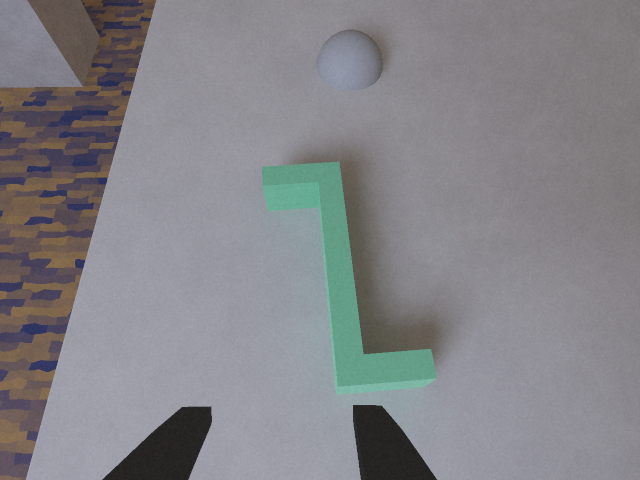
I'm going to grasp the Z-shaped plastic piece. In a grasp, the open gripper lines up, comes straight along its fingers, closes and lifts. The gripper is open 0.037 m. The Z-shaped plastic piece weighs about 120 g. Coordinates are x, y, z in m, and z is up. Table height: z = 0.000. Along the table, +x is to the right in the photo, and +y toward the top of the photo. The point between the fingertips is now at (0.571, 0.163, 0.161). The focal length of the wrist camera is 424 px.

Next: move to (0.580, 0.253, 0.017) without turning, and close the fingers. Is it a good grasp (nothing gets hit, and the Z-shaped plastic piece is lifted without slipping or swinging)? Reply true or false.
false

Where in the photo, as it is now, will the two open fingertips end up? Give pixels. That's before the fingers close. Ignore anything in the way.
(292, 286) and (348, 286)
